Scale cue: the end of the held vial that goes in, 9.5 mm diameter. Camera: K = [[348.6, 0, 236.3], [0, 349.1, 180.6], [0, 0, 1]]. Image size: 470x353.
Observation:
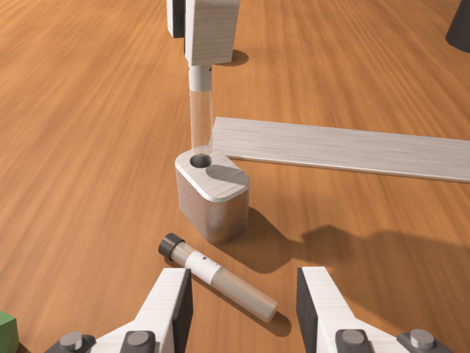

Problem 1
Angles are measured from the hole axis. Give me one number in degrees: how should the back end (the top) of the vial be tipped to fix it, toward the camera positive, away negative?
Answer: +15°

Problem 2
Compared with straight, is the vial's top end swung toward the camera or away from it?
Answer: The top end is swung away from the camera.

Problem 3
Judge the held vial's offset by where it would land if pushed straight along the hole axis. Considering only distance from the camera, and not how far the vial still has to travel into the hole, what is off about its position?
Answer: It is too close to the camera

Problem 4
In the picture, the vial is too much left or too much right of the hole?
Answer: Too much right
